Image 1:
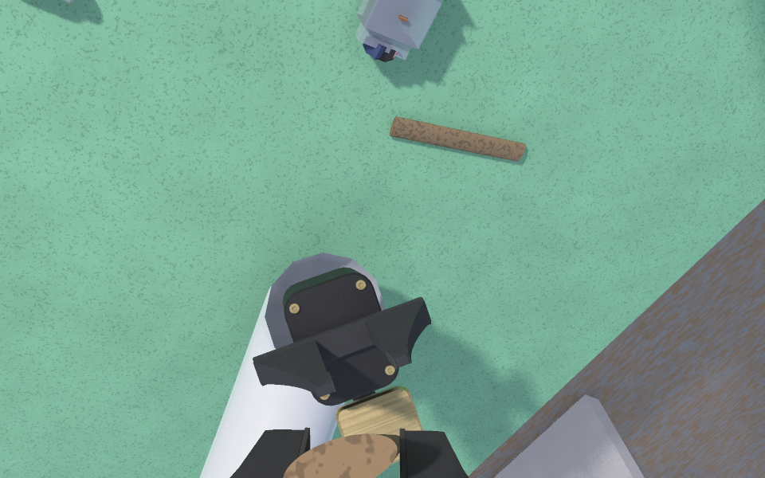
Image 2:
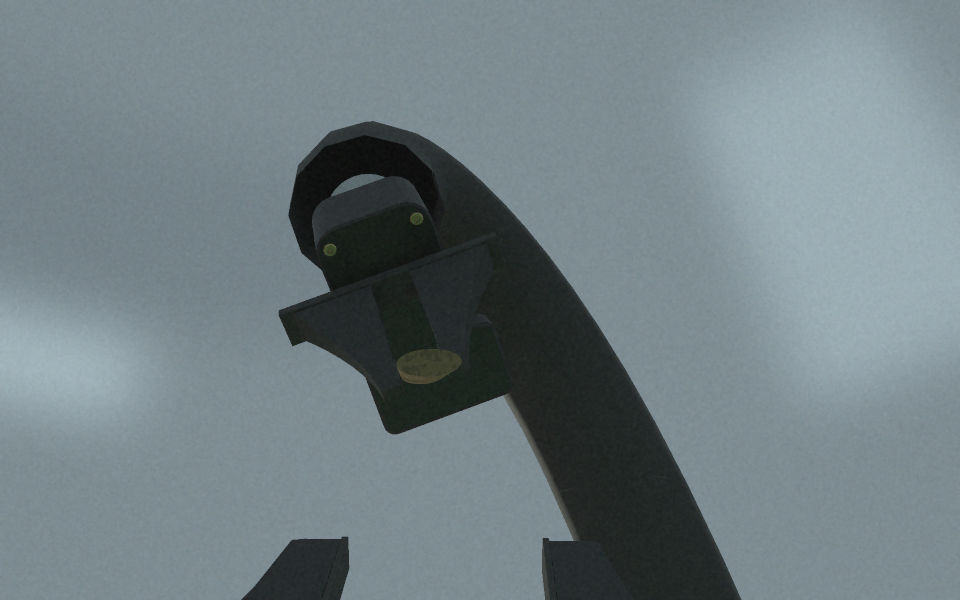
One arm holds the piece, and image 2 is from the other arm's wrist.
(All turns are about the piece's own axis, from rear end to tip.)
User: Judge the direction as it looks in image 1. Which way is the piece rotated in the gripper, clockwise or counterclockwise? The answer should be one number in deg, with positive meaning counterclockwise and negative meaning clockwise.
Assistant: 18
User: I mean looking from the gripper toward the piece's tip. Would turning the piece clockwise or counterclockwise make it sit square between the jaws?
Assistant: clockwise
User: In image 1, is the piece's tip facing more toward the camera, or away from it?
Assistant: away
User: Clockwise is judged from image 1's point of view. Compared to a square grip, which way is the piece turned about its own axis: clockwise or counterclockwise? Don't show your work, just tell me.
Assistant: counterclockwise
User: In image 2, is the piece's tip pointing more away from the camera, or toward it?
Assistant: toward
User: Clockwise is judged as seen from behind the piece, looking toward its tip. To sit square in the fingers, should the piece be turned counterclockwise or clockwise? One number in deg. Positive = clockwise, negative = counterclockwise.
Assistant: 18
